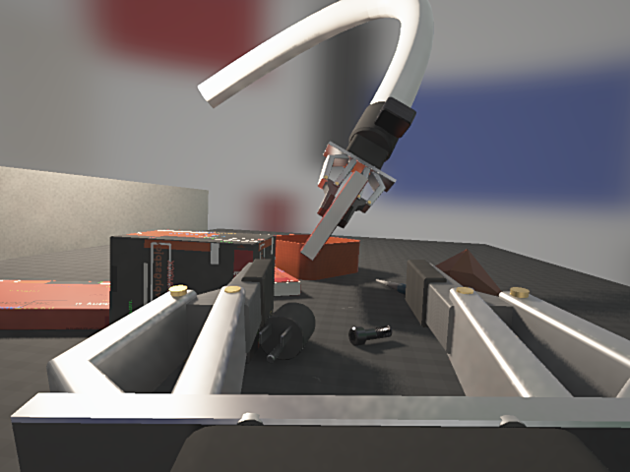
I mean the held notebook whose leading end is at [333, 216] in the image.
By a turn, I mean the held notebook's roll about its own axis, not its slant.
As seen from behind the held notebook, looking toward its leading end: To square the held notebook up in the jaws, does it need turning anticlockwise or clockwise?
clockwise
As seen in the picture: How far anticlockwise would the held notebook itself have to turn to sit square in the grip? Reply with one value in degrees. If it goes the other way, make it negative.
4.2
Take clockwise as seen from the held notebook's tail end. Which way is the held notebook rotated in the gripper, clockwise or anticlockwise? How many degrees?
anticlockwise, 4.2°
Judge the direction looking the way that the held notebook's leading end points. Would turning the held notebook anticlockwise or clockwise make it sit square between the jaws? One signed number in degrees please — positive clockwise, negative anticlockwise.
4.2
